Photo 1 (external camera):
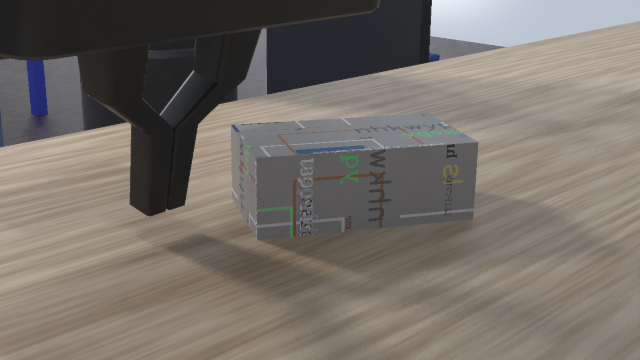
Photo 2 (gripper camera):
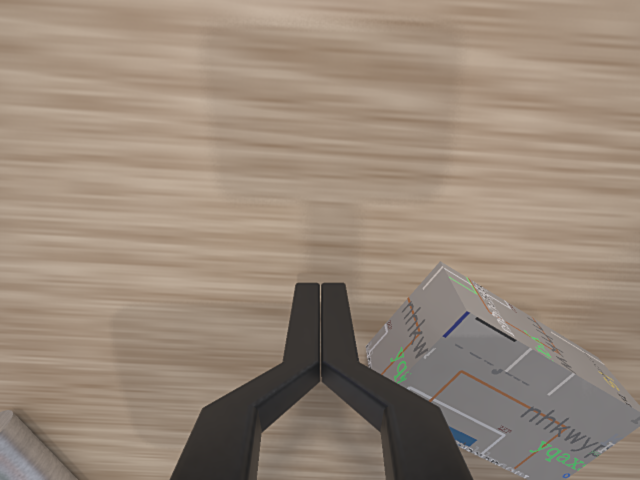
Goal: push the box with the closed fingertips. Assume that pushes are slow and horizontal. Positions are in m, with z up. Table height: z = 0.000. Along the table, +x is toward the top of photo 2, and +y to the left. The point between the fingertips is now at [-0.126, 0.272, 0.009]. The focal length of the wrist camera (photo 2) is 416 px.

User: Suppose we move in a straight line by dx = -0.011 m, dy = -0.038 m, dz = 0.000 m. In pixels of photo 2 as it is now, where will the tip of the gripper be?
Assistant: [443, 323]

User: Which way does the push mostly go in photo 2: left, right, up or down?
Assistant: right

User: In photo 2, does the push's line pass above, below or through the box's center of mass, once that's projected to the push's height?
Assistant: Above it

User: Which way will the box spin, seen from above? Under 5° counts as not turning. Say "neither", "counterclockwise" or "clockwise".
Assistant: clockwise

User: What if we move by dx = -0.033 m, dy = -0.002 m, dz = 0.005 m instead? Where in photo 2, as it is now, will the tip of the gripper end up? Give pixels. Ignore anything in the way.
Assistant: [326, 390]
